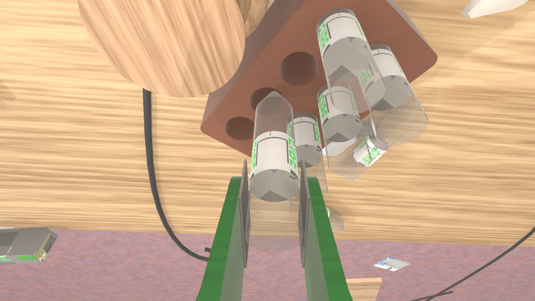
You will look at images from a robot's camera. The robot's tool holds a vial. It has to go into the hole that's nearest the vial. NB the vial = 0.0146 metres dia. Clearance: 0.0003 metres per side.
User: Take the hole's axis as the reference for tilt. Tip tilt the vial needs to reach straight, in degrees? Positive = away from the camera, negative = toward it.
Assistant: -5°
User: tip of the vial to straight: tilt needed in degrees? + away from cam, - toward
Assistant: -5°
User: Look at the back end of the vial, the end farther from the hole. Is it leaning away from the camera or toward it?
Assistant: Toward it
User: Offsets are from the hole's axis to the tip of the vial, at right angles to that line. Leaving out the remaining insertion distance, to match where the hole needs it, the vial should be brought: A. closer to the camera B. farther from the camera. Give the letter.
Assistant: B
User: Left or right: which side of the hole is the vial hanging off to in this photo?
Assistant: right
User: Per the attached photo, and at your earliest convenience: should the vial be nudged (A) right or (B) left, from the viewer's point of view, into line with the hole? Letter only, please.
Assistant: B
